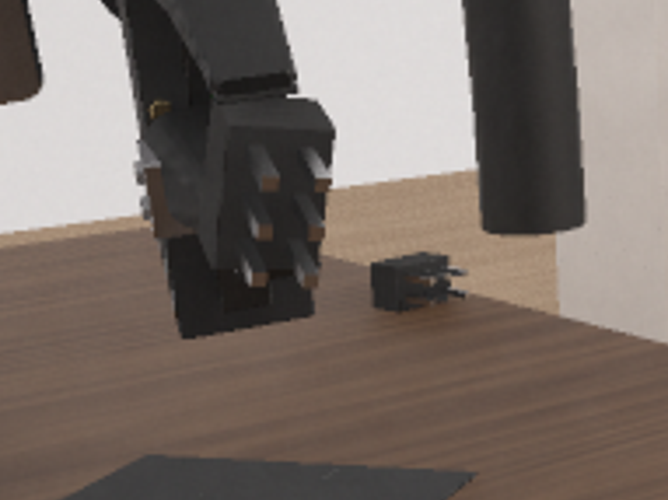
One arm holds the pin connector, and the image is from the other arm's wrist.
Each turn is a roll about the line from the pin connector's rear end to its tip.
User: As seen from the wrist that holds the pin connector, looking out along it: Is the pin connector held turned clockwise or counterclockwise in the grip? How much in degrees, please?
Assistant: Counterclockwise, 13°

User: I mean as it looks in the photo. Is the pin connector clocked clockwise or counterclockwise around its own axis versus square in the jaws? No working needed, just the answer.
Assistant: Clockwise

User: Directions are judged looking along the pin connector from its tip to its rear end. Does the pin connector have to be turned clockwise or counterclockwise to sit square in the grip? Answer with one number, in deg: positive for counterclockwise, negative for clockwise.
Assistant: 13
